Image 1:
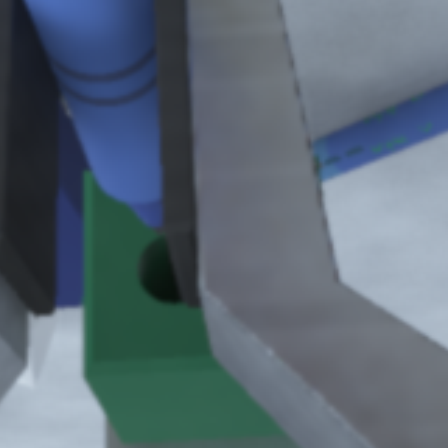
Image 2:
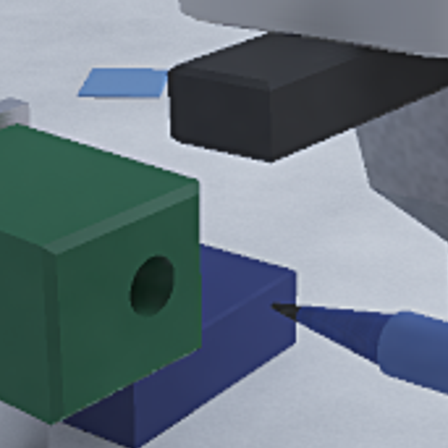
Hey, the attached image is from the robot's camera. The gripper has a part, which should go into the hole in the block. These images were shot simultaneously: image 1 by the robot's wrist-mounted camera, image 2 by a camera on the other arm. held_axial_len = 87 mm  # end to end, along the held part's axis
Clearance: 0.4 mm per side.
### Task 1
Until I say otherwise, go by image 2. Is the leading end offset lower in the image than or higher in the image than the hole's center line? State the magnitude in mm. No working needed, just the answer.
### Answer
higher, 3.0 mm
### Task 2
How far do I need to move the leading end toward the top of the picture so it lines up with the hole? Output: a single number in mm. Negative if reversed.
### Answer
-3.0
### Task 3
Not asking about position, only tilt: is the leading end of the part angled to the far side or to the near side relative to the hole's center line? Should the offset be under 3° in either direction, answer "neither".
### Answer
neither
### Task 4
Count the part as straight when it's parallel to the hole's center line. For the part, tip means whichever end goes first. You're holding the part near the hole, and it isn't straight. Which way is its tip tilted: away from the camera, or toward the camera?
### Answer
away
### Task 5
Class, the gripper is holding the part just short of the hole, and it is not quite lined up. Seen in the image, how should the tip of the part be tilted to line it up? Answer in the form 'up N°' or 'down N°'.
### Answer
up 2.8°
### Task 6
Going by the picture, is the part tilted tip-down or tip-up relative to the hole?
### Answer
tip-down
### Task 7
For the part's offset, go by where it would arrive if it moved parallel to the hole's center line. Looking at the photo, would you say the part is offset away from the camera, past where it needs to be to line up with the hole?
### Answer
No
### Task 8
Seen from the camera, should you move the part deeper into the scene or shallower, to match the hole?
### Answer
Deeper
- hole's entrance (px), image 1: (174, 268)
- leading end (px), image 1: (160, 231)
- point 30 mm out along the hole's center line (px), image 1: (146, 149)
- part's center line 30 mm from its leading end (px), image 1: (120, 89)
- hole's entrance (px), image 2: (152, 286)
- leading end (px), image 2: (273, 305)
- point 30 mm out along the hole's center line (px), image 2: (341, 358)
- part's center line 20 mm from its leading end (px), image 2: (413, 348)
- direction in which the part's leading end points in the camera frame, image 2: [-0.69, -0.24, 0.68]
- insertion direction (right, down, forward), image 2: [-0.70, -0.29, 0.66]
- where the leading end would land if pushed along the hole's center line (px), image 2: (151, 261)
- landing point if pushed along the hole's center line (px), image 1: (176, 299)
